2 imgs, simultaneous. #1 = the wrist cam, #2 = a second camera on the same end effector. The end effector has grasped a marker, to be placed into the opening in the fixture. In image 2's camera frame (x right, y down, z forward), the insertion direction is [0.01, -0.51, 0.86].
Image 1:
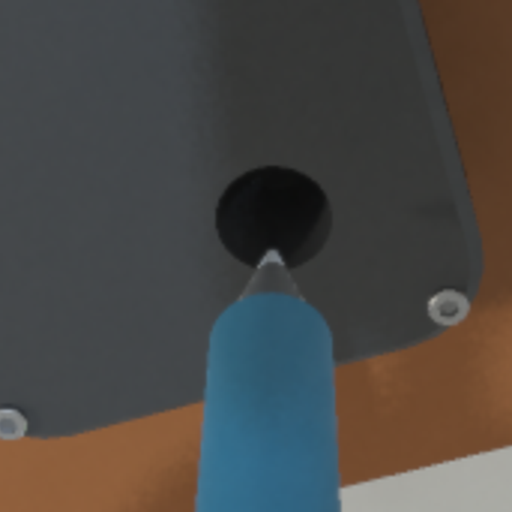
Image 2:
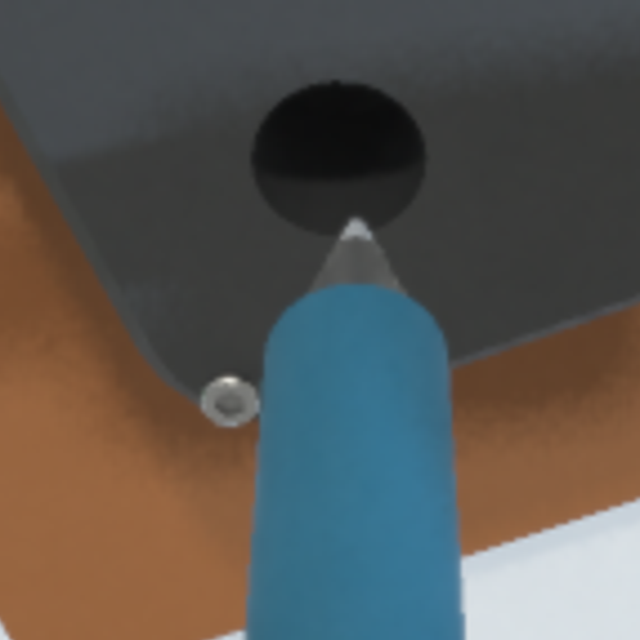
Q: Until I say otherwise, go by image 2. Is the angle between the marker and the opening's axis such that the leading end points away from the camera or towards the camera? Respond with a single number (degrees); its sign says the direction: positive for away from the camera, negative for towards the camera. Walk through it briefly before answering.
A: If it were straight, the marker would be seen about 28° from end-on
It's seen about 28° from end-on
Its back end leans 28 - 28 = 0°
Answer: 0
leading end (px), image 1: (272,255)
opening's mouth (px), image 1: (273,219)
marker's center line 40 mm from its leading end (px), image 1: (268,494)
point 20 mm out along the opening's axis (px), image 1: (272,312)
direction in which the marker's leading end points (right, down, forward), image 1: [0.01, -0.51, 0.86]
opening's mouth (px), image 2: (338,160)
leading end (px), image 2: (356,227)
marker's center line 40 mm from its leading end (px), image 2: (355,581)
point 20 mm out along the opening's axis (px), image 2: (336,297)
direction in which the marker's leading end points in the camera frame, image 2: [0.01, -0.51, 0.86]
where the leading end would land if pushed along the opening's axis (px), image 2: (357,157)
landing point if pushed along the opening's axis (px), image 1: (272,208)
